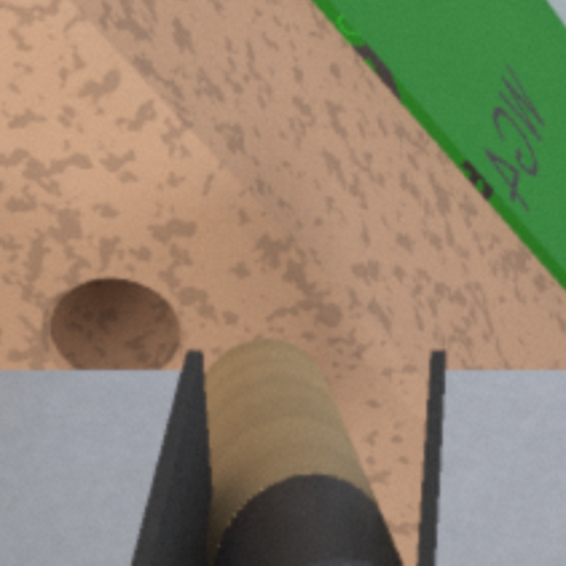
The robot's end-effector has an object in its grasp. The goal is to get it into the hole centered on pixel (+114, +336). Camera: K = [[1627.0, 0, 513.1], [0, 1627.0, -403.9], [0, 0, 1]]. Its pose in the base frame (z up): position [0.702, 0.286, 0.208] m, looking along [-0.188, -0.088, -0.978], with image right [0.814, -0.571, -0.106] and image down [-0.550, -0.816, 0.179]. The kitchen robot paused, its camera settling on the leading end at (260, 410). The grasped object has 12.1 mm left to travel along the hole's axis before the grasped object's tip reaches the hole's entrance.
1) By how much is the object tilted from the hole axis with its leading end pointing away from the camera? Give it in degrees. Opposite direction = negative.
+32
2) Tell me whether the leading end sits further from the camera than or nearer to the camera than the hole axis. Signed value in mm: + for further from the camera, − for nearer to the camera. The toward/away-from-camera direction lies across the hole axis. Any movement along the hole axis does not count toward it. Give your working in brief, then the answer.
Leading end at (260, 410), hole at (114, 336)
Gap along the axis ≈ 12.1 mm
Pushed straight in, it lands at (281, 293)
Its miss has a component of 74.8 px nearer to the camera
Scale that way ≈ 9.57 px/mm
Offset = 74.8 / 9.57 = 7.8 mm
So: -7.8
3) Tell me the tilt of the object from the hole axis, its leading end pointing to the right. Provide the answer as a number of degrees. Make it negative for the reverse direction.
-6
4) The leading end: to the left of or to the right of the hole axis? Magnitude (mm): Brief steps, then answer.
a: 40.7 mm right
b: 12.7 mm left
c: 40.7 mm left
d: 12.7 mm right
Leading end at (260, 410), hole at (114, 336)
Gap along the axis ≈ 12.1 mm
Pushed straight in, it lands at (281, 293)
Its miss has a component of 152.8 px to the right
Scale that way ≈ 12.05 px/mm
Offset = 152.8 / 12.05 = 12.7 mm
So: d
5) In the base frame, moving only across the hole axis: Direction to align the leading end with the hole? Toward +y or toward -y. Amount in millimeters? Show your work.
Move to the right ≈ -12.7 mm, along [0.64, -0.75, -0.14]
Move further from the camera ≈ 7.8 mm, along [-0.77, -0.63, -0.12]
y: -12.7 × -0.75 + 7.8 × -0.63 = 4.6 mm
So: +y, 4.6 mm
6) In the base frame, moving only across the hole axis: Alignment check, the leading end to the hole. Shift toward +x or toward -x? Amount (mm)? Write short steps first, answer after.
Move to the right ≈ -12.7 mm, along [0.64, -0.75, -0.14]
Move further from the camera ≈ 7.8 mm, along [-0.77, -0.63, -0.12]
x: -12.7 × 0.64 + 7.8 × -0.77 = -14.1 mm
So: -x, 14.1 mm
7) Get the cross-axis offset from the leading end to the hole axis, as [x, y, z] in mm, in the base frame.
[-14.1, 4.6, 0.9]
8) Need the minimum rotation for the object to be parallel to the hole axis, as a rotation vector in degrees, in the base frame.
[16, -28, -5]
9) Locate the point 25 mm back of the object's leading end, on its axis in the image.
(294, 534)
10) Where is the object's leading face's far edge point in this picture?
(248, 482)
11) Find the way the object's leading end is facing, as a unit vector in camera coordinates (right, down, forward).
[-0.23, 0.18, 0.96]
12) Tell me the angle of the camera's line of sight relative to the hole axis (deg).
45°
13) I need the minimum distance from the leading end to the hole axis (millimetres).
14.9 mm
